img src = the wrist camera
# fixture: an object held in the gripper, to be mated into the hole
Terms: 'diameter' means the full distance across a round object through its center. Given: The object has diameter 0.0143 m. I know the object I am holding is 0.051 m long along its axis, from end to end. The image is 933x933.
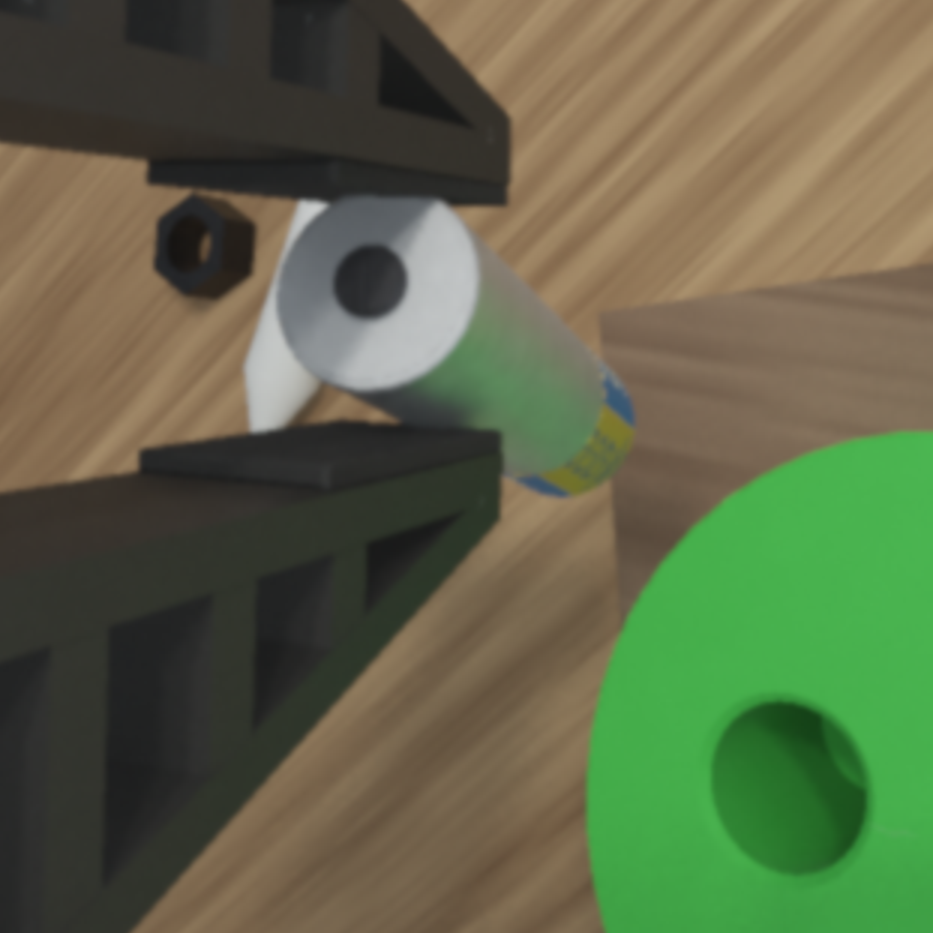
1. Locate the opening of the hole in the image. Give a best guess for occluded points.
[782, 789]

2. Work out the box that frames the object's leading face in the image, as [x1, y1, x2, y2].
[497, 356, 635, 497]

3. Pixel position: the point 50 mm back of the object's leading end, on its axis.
[374, 284]

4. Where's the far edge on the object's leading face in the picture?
[497, 441]

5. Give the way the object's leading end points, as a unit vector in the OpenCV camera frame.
[0.20, 0.29, 0.94]

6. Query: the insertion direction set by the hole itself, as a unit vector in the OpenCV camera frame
[0.45, 0.11, 0.89]

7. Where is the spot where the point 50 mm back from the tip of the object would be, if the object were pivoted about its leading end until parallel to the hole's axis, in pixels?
[196, 418]

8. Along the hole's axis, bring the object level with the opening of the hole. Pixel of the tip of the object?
[606, 427]

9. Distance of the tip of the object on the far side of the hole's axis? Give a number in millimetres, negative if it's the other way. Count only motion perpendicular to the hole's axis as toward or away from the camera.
+10.0

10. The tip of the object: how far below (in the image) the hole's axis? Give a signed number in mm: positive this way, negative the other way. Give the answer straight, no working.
-38.4

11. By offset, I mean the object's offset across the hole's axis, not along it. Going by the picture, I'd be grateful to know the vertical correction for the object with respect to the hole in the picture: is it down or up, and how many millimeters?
Down, 38.4 mm

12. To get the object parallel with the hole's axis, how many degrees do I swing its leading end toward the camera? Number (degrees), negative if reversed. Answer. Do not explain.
+17
